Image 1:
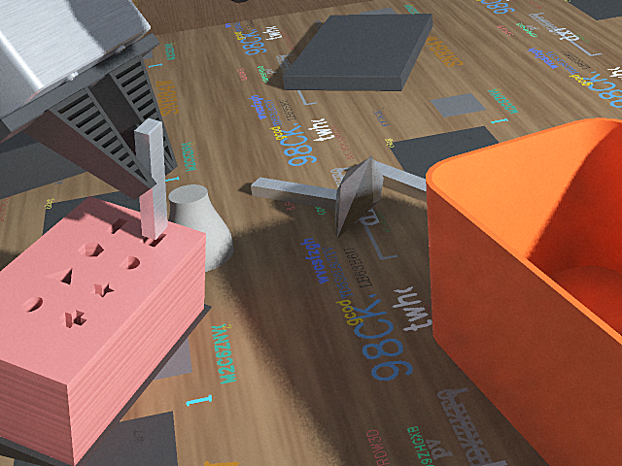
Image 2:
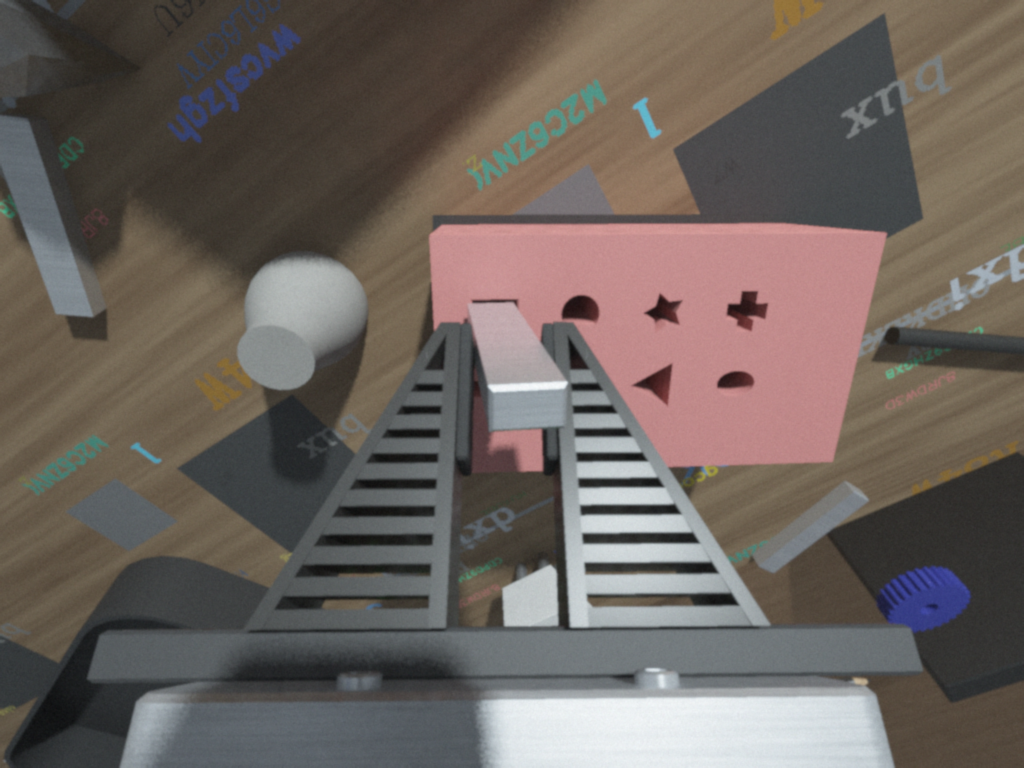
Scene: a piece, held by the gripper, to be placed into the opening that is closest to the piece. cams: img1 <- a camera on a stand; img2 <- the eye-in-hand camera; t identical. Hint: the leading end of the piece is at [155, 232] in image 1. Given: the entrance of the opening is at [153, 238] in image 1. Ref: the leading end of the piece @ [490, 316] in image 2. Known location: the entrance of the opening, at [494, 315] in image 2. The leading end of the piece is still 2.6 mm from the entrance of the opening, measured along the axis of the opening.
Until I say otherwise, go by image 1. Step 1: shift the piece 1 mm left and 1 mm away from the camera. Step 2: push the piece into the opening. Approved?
Not yet. That move goes the wrong way. Swing the piece's back end 2.3° right and 3.4° away from the camera, pivoting on its tip. Shift the piece 1 mm left and 1 mm toward the camera. Then slide it straight in.
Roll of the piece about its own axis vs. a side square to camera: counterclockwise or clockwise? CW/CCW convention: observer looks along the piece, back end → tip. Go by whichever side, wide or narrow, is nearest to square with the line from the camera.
Clockwise
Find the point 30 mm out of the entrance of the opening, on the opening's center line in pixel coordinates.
[152, 180]
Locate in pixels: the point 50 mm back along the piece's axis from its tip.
[148, 136]
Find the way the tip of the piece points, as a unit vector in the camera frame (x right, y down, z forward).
[-0.06, 0.77, 0.63]
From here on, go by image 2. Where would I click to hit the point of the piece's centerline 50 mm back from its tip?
[522, 394]
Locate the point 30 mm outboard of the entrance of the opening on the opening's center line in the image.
[499, 350]
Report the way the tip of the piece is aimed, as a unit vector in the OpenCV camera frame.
[-0.13, -0.34, 0.93]
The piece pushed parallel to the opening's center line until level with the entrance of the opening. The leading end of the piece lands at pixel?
[490, 314]
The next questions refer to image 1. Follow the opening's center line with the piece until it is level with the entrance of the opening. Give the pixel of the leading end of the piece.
[155, 236]
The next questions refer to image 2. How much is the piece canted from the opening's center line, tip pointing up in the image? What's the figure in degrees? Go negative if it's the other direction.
0.2
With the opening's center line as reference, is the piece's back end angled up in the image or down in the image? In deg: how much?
Down, 0.2°
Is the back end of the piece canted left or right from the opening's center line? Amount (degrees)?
Right, 4.1°
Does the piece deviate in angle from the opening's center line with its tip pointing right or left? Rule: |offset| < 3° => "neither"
Left
